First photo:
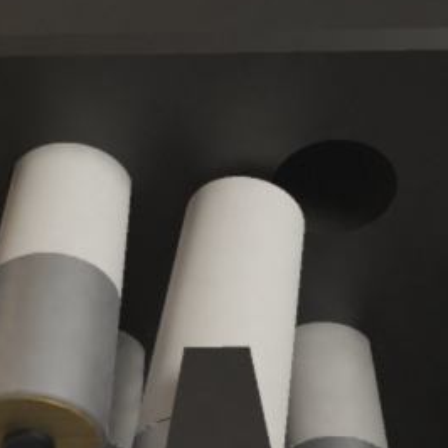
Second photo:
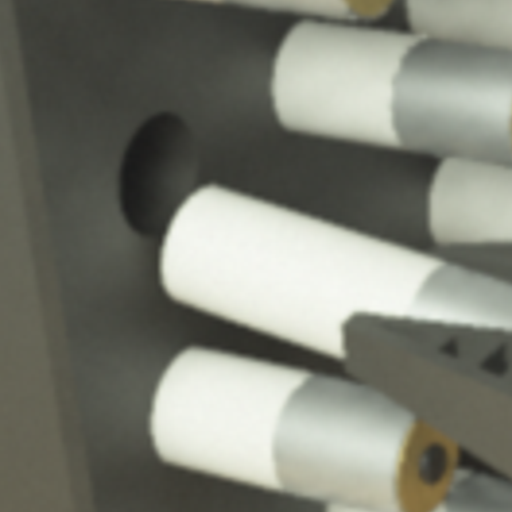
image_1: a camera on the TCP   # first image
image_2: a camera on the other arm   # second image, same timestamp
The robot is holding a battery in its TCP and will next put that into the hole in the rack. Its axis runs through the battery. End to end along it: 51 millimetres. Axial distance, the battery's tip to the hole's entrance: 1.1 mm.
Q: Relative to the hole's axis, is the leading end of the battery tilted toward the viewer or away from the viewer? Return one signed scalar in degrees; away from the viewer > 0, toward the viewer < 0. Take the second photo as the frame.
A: -5

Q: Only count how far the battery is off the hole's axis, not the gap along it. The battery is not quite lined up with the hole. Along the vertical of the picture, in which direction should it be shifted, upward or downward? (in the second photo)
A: Upward

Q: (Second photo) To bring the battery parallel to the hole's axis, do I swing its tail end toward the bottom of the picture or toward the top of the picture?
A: up

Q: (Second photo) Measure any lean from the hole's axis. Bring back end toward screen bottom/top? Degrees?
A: Toward screen top, 7°

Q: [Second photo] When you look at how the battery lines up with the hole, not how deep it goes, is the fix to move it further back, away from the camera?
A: No

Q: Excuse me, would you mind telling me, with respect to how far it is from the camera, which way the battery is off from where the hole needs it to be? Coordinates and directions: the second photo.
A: Too far from the camera
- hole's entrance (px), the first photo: (333, 188)
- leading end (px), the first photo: (245, 218)
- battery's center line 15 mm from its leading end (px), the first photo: (229, 315)
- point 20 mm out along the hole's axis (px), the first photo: (354, 318)
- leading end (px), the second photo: (196, 242)
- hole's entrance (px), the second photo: (158, 174)
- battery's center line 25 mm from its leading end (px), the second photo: (372, 303)
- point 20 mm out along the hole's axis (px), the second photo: (297, 200)
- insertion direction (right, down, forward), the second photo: [-0.86, -0.11, 0.50]
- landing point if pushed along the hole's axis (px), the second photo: (188, 241)
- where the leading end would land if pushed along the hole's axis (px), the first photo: (244, 212)

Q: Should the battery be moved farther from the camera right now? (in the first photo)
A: No

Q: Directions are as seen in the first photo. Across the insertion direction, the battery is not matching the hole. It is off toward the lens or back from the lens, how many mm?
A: Back from the lens, 2.6 mm.
